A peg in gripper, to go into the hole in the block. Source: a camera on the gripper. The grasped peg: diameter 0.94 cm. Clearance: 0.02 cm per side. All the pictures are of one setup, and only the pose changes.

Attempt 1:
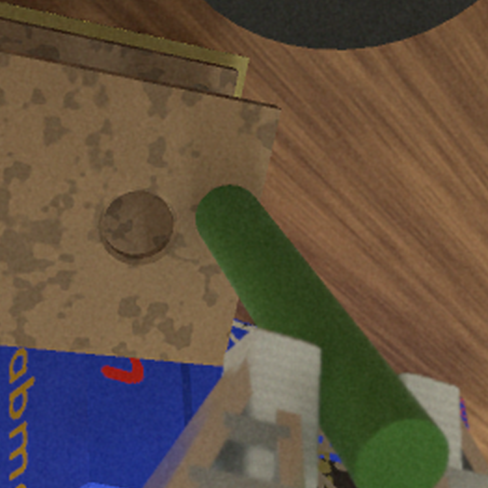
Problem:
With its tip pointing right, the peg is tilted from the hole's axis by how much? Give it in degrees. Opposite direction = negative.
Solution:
0.2

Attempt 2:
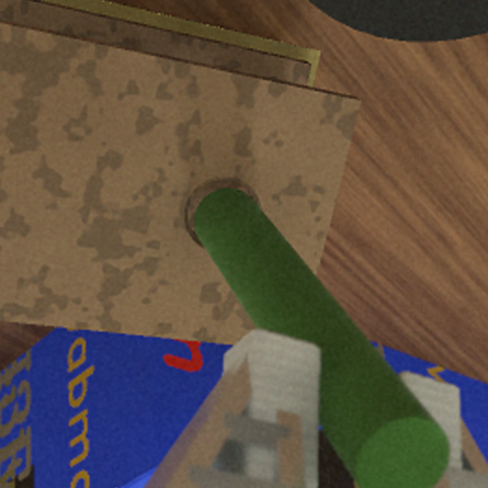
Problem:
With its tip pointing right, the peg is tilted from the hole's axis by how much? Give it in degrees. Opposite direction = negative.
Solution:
-0.1
